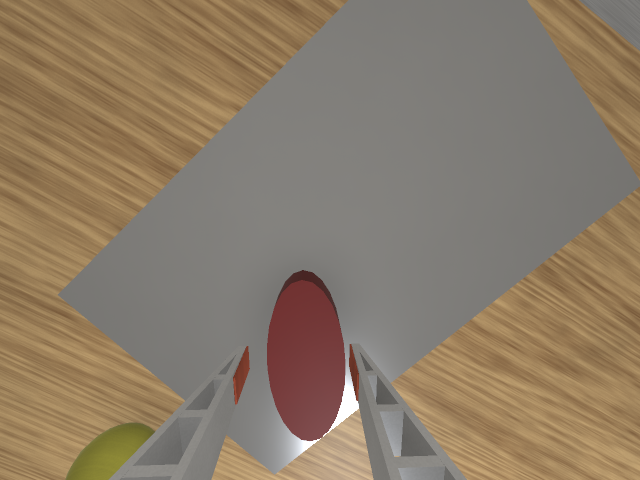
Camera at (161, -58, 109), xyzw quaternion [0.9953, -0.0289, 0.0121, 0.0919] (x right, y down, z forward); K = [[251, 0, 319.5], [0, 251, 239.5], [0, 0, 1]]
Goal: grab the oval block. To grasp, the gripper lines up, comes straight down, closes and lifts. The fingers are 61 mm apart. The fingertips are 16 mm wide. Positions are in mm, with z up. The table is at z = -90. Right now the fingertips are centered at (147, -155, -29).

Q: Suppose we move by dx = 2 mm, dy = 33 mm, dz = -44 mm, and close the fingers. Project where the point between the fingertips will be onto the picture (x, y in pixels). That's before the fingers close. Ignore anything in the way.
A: (301, 279)

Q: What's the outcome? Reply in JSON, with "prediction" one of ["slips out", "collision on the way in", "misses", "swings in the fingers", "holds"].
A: {"prediction": "slips out"}
